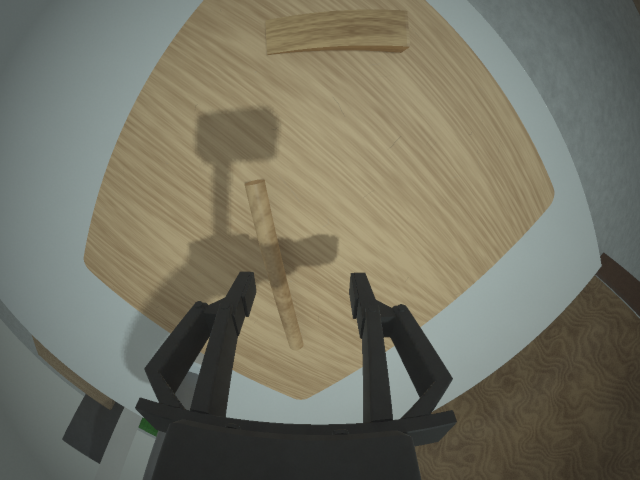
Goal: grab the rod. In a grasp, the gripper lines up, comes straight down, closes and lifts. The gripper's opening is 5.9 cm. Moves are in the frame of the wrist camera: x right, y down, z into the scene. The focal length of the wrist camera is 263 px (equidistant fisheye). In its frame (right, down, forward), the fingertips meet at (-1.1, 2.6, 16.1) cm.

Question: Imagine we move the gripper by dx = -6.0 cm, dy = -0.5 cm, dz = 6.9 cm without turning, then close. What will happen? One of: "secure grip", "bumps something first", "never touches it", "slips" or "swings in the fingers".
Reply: bumps something first
